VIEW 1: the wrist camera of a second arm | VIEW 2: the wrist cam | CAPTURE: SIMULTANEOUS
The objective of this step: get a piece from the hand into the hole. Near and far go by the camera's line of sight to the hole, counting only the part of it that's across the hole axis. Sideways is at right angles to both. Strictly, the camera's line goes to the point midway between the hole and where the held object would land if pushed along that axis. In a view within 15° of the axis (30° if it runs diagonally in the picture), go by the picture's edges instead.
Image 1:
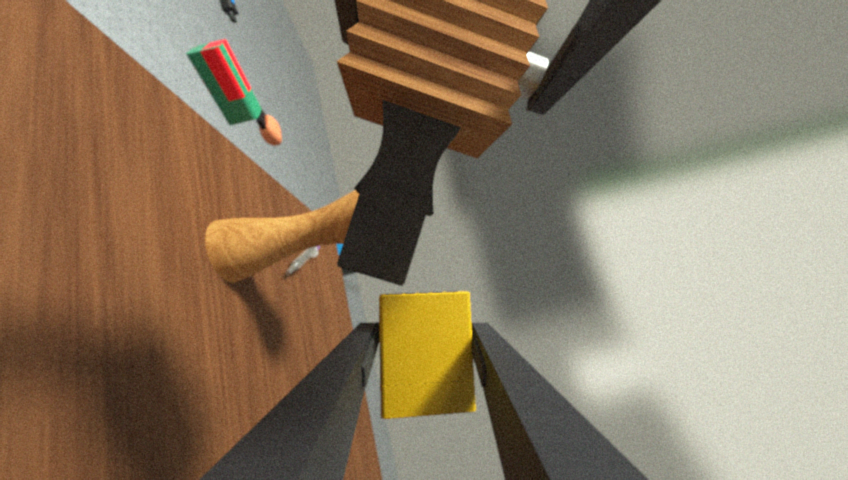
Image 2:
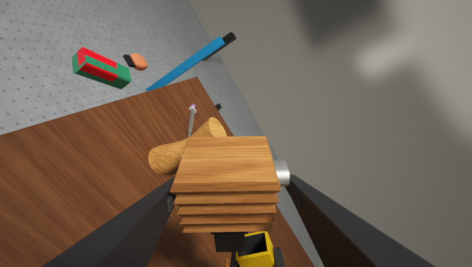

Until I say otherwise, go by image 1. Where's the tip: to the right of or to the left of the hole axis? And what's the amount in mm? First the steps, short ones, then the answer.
Tip at (371, 274), hole at (422, 293)
Gap along the axis ≈ 6.9 mm
Pushed straight in, it lands at (371, 294)
Its miss has a component of 50.3 px to the left
Scale that way ≈ 2.93 px/mm
Offset = 50.3 / 2.93 = 17.2 mm
Answer: left, 17.2 mm

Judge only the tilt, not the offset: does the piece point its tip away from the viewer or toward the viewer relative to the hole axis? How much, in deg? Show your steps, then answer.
If it were straight, the piece would be seen about 92° from end-on
It's seen about 83° from end-on
Its tail end leans 92 - 83 = 9° toward the viewer, so its tip points away from the viewer
Answer: away, 9°

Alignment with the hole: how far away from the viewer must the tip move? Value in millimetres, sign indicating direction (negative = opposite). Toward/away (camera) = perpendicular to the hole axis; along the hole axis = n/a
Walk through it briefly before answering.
Image 1: tip at (371, 274), hole at (422, 293)
Image 2: tip at (230, 243), hole at (251, 244)
Let g be the gap along the axis, d the offset away from image 1's camera, and s the offset to the right in image 1
s ≈ -17.1 mm
In image 1 it looks 6.9 mm out along the axis: 1.0 g + 0.02 d = 6.9
In image 2 it looks 8.9 mm out along the axis: 0.58 g + 0.75 d - 0.3 s = 8.9
Solving: g = 6.9 mm, d = -0.3 mm
Answer: 0.3

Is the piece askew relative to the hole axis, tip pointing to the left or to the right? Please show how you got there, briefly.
Tip at (371, 274)
50 mm back along its center line: (415, 136)
If it were straight, that would be at (369, 136)
The difference has a component of 45.6 px to the right
At about 2.83 px/mm, that's 45.6 / 2.83 = 16.1 mm
Its tail end leans asin(16.1 / 50) = 19° that way, so its tip points to the left
Answer: left

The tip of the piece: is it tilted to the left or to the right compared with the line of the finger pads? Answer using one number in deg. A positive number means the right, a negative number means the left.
0
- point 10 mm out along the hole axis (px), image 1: (421, 264)
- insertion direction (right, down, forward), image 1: [0.03, 0.99, -0.14]
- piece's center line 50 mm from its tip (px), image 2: (228, 207)
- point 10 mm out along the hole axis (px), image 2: (248, 236)
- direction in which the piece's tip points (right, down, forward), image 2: [0.00, 0.83, 0.56]
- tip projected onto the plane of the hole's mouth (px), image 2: (232, 248)

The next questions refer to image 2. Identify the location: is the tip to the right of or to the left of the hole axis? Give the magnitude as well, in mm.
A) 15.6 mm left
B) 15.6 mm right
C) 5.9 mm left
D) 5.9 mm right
A

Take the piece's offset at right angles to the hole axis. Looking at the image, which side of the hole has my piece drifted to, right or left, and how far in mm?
Left, 15.6 mm
